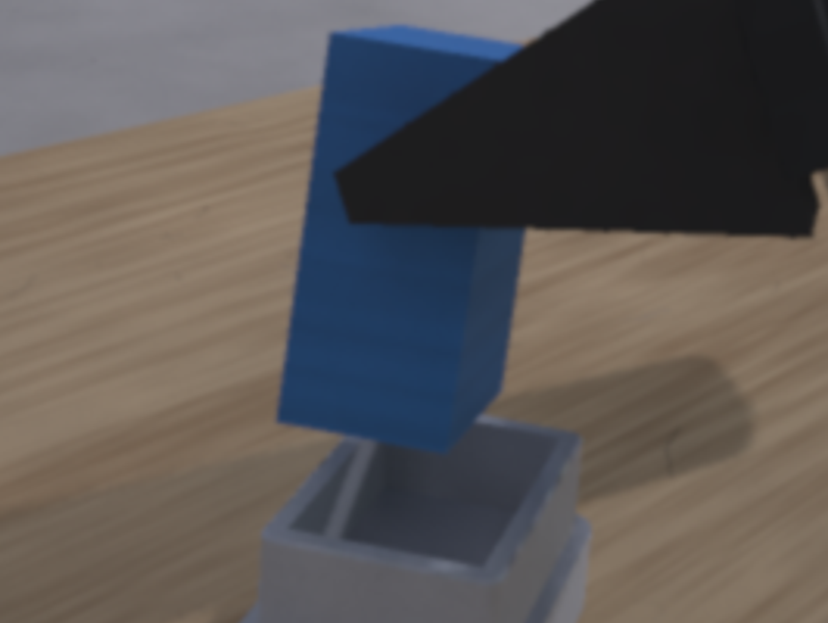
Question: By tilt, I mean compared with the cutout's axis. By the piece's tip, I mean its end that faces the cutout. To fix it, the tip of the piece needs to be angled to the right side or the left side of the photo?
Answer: It needs to be angled to the right side.

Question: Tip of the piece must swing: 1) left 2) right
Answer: 2

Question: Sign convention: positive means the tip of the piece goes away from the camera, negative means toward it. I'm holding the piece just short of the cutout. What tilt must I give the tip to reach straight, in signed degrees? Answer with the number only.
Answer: 10

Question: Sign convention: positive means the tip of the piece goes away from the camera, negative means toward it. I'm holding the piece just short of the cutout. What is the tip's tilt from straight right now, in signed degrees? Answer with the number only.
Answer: -10

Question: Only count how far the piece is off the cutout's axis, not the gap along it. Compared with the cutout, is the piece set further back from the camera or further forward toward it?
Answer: Further back

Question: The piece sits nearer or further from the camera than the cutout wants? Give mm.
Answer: Further, 2 mm.

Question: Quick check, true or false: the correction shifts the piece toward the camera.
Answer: True

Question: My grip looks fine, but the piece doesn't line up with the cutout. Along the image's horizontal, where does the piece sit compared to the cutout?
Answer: To the left of it.

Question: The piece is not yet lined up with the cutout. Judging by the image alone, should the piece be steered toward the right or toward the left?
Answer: Toward the right
